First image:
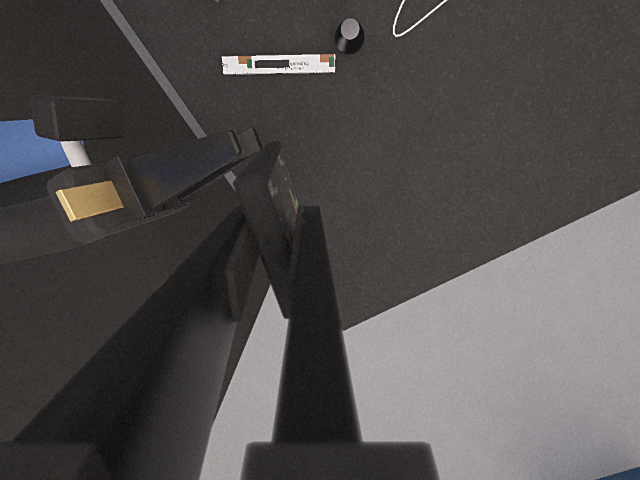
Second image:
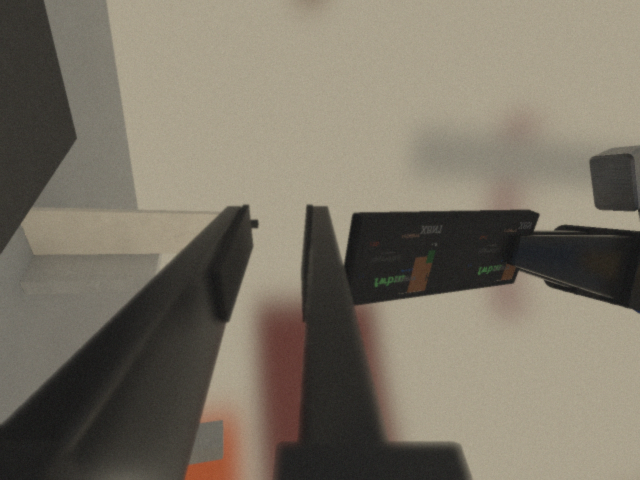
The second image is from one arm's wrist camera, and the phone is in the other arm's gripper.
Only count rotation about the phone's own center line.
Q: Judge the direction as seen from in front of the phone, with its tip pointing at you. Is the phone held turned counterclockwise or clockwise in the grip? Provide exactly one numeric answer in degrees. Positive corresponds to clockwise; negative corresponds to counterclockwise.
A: +16
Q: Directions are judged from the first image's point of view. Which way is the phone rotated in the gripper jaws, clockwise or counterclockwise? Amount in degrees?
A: Counterclockwise, 16 degrees
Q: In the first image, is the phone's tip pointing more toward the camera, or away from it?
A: Away
